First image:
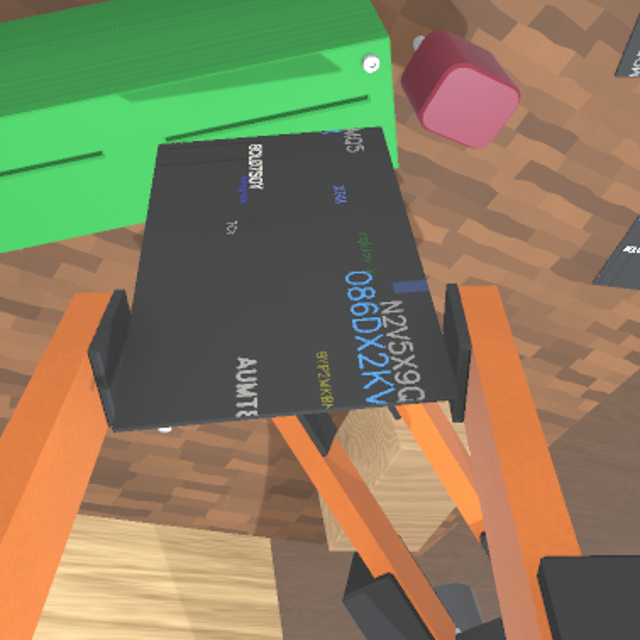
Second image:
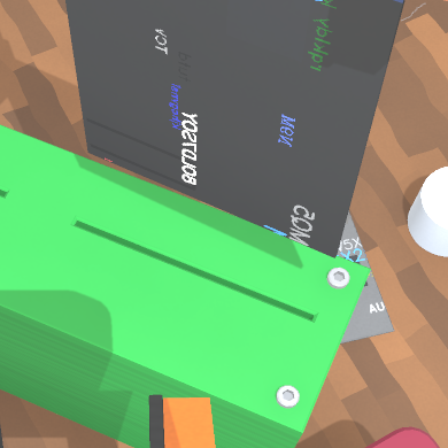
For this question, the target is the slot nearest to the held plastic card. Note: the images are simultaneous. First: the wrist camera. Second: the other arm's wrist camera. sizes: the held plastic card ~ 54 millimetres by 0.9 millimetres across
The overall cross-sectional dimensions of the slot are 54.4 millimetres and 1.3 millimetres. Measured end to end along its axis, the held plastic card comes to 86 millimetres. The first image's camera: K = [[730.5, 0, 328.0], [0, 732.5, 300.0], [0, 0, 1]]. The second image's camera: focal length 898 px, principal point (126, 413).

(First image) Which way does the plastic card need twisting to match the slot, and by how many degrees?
Counterclockwise, 5°
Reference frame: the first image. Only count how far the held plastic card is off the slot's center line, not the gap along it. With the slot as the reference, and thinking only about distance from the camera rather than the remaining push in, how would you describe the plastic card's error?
Closer to the camera than the target
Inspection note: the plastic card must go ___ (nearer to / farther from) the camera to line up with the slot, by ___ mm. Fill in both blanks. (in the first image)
Farther from, 5 mm
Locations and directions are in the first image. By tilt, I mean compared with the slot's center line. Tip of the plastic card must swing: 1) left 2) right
1
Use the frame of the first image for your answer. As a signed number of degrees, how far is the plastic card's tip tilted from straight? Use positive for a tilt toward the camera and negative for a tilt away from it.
-3°
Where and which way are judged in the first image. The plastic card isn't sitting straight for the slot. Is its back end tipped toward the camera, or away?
Toward
